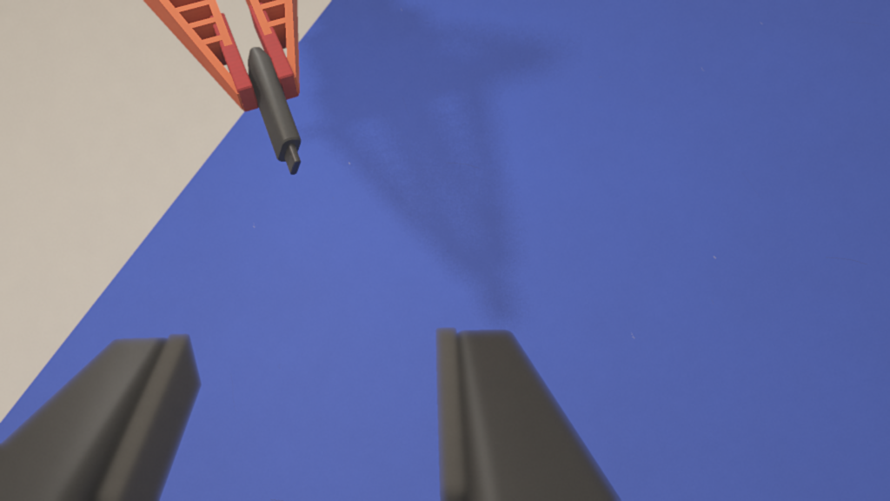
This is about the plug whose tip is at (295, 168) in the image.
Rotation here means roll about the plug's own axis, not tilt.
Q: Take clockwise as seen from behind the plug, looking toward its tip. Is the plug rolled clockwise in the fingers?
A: No
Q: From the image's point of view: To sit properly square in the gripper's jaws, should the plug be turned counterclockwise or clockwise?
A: Counterclockwise
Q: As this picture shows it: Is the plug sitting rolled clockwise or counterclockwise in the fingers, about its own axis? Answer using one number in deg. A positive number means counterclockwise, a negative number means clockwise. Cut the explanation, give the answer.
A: -19
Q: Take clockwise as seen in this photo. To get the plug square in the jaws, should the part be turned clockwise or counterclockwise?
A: Counterclockwise
